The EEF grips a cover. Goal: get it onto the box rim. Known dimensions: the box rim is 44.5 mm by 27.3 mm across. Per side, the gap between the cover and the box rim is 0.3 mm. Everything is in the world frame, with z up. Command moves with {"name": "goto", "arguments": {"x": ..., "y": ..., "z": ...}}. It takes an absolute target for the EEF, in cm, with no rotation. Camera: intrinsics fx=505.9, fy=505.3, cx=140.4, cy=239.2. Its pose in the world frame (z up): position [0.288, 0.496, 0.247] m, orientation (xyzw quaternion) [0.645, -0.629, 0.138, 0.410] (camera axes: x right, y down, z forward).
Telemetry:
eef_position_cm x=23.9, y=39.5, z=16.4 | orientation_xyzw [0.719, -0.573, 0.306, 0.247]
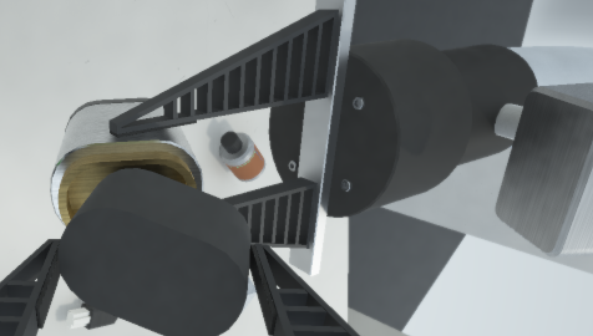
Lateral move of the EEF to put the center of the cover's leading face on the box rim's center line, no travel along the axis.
{"name": "goto", "arguments": {"x": 24.0, "y": 40.4, "z": 15.7}}
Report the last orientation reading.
[0.719, -0.573, 0.306, 0.247]
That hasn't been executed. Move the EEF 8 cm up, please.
{"name": "goto", "arguments": {"x": 23.9, "y": 39.5, "z": 24.4}}
